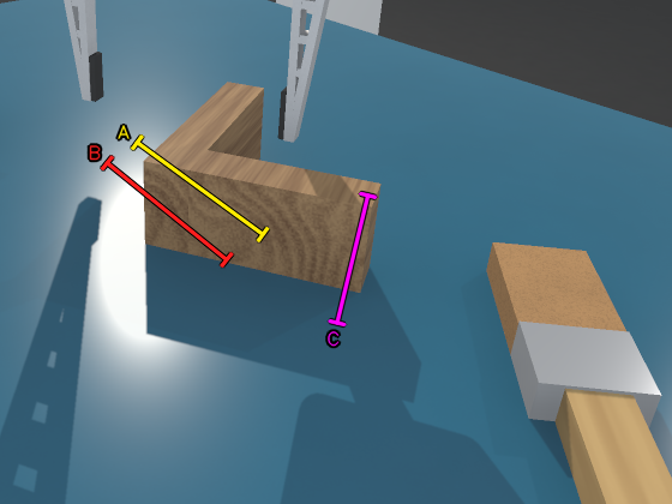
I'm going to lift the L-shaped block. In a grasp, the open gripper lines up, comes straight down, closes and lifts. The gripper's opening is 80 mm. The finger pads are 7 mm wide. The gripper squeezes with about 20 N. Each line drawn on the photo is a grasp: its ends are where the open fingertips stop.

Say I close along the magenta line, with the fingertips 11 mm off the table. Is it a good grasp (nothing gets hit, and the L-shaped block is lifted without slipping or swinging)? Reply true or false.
true
